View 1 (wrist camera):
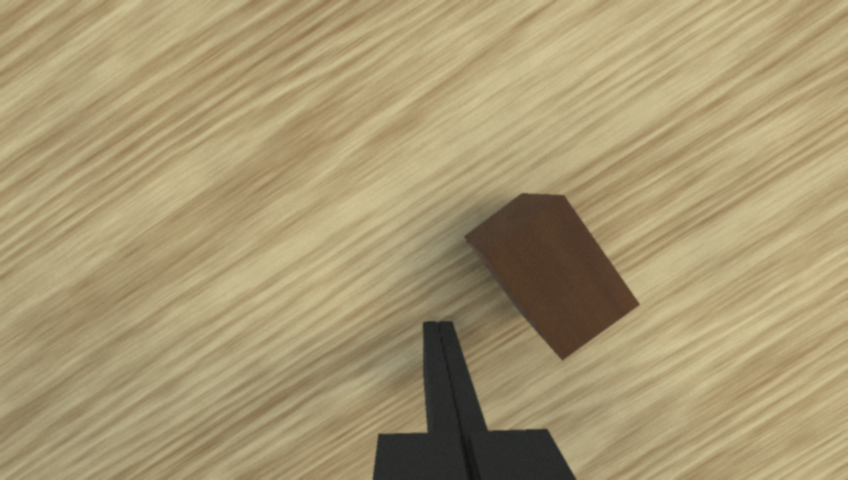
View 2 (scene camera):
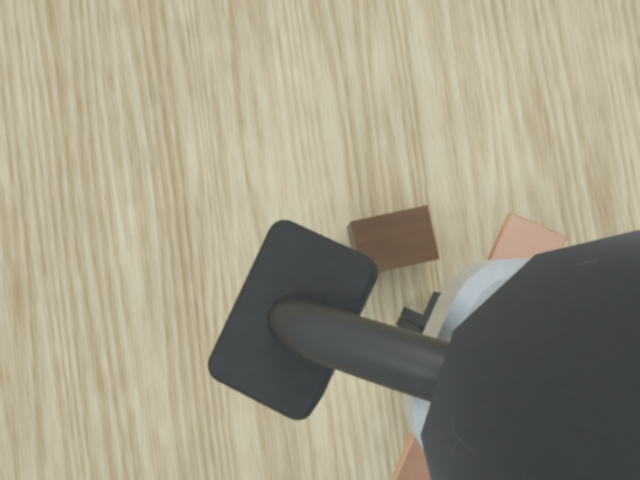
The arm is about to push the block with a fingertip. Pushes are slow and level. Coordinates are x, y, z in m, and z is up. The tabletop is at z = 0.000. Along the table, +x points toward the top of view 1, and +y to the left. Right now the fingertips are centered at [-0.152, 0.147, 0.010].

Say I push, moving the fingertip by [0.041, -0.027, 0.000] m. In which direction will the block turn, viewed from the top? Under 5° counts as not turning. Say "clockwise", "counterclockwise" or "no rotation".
clockwise

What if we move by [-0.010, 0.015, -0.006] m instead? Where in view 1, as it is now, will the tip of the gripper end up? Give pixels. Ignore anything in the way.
[399, 367]
